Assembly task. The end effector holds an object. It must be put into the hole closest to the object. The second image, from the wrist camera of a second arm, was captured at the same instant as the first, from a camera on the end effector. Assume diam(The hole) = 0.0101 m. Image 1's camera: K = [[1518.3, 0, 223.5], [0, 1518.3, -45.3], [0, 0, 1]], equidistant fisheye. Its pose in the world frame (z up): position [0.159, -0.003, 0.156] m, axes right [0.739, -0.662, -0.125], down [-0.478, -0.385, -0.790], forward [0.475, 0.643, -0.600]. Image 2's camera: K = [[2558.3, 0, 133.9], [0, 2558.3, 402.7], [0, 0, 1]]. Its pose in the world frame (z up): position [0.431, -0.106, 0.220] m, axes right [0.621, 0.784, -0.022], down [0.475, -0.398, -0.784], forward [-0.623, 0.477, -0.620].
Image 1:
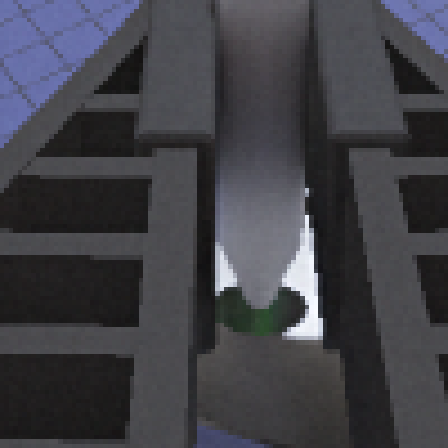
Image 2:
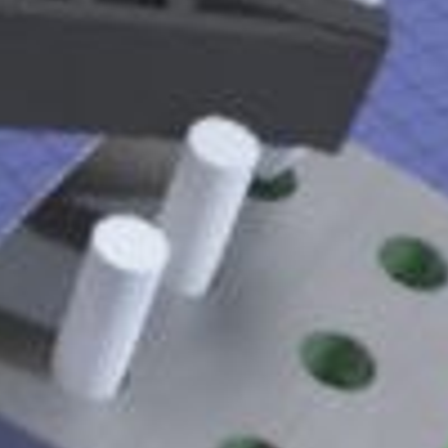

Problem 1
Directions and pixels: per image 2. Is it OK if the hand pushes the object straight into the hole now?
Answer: Yes. It's lined up and straight, so push it straight in.
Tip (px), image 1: [259, 304]
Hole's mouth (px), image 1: [259, 307]
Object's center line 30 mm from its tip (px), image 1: [262, 34]
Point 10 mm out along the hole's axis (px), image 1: [261, 224]
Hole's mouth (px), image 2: [260, 174]
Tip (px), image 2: [263, 174]
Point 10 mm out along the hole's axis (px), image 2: [283, 118]
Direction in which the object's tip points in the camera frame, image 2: [-0.28, 0.66, 0.70]
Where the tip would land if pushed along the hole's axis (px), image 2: [262, 175]
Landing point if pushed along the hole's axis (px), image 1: [259, 305]
